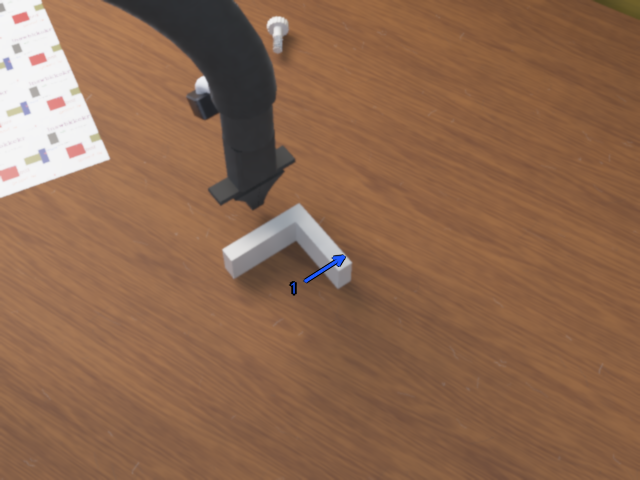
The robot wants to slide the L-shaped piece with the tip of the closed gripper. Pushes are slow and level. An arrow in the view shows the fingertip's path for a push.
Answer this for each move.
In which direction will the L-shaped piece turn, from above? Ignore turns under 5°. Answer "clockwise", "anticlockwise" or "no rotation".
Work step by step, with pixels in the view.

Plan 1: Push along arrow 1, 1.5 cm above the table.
Center of mass: (291, 245)
Path: (305, 280) to (343, 257)
Looking along the push, its line passes 3.9 cm right of the center of mass.
Pushing on the right turns it counterclockwise.
Answer: anticlockwise
